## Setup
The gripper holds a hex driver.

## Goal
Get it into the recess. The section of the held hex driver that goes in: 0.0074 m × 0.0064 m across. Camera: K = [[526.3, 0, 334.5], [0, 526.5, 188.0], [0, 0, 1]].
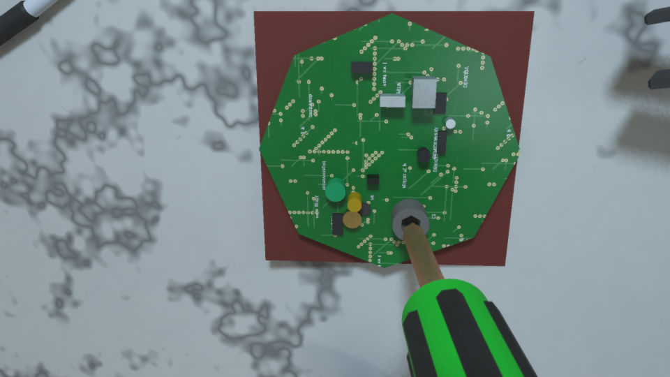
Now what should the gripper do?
Swing the hex driver's tail end 4° left, pivoting on its tip. Then slide it straight in.
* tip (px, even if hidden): (412, 231)
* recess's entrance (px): (410, 225)
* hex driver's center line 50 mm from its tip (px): (442, 308)
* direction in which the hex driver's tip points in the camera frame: [-0.02, -0.32, 0.95]
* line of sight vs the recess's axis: 23°
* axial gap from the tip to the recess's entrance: 6 mm
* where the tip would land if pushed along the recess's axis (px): (410, 225)
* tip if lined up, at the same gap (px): (412, 231)
